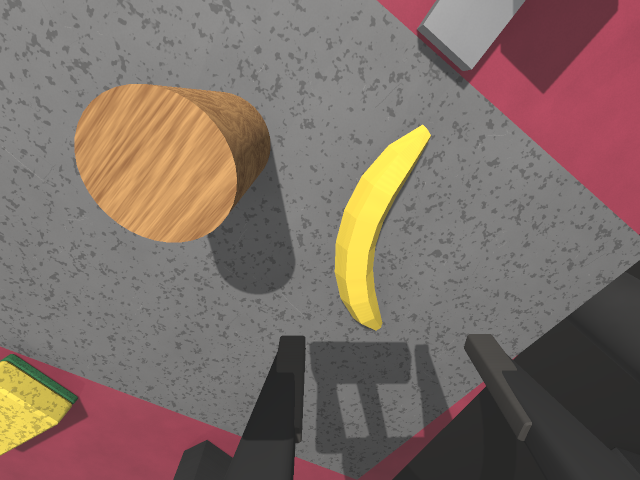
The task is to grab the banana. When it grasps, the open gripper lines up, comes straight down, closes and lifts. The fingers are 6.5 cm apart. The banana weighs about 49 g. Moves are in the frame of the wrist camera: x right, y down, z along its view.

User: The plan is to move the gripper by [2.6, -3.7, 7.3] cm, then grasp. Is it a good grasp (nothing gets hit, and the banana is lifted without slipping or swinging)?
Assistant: No

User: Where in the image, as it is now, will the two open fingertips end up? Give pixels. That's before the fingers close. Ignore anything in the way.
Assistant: [351, 246] and [450, 246]

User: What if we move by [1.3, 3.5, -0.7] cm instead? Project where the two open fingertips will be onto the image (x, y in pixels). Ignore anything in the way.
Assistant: [339, 442] and [508, 440]

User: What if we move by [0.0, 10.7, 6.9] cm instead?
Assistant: [310, 471] and [411, 470]

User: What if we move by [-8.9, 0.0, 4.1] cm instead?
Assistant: [146, 316] and [265, 315]

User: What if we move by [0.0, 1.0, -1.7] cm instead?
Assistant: [303, 387] and [488, 385]

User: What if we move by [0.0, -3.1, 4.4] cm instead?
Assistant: [309, 259] and [425, 259]

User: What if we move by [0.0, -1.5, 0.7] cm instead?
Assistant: [306, 301] and [457, 300]
